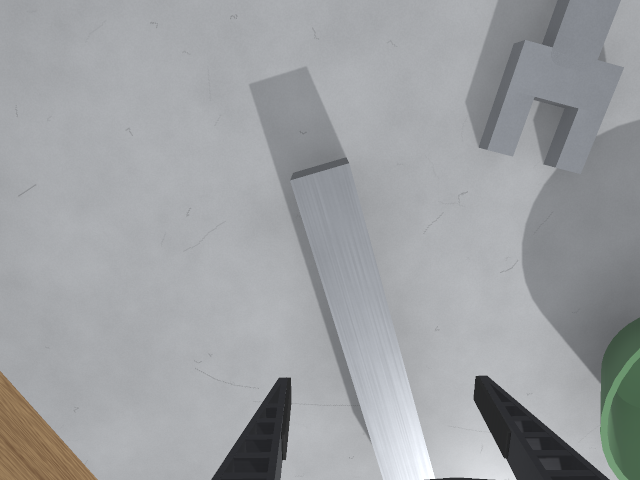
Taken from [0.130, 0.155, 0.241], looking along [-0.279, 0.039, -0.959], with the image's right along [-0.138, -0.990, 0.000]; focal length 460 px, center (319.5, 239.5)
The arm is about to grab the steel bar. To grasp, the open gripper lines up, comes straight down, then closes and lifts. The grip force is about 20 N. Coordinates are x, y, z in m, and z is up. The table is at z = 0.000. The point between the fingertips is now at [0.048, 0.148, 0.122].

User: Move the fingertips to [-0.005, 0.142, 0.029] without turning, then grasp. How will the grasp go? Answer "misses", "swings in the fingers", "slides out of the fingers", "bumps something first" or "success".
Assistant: misses

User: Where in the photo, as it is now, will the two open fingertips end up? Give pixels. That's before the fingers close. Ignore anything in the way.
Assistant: [328, 368] and [431, 368]
